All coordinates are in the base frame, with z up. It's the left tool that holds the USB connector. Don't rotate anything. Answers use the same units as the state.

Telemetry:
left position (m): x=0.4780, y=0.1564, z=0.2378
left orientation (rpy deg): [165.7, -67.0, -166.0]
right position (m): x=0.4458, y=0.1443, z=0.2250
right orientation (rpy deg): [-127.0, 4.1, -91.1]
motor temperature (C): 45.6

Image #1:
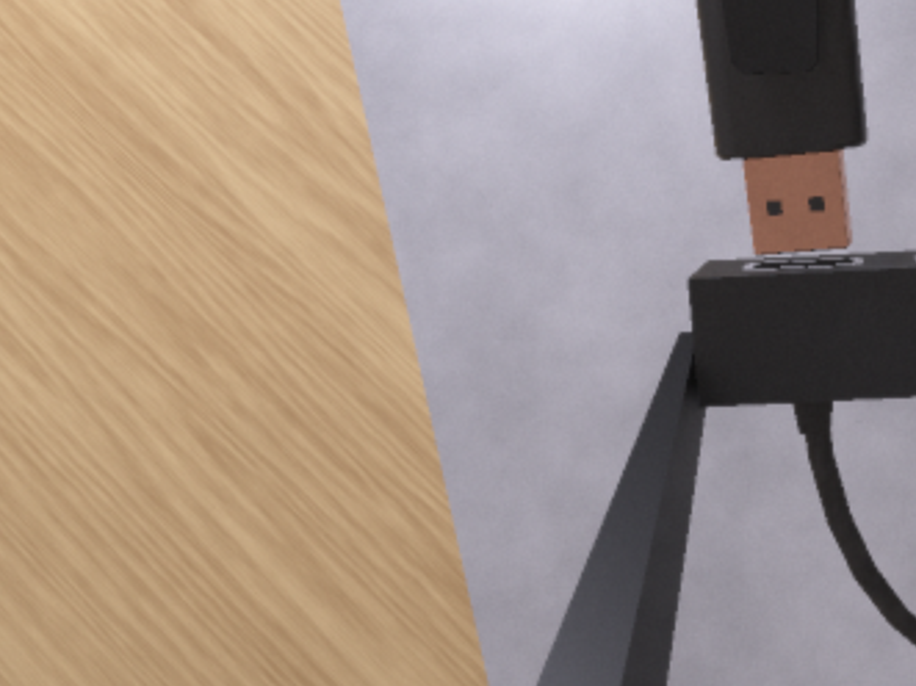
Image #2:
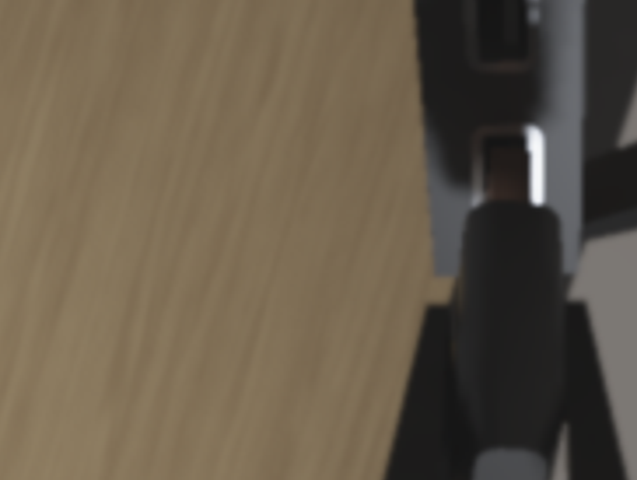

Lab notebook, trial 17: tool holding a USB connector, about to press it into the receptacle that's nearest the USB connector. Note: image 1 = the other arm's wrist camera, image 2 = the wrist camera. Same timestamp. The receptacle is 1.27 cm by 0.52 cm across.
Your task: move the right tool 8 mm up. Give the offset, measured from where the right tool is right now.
x=0.0000, y=0.0000, z=0.0080
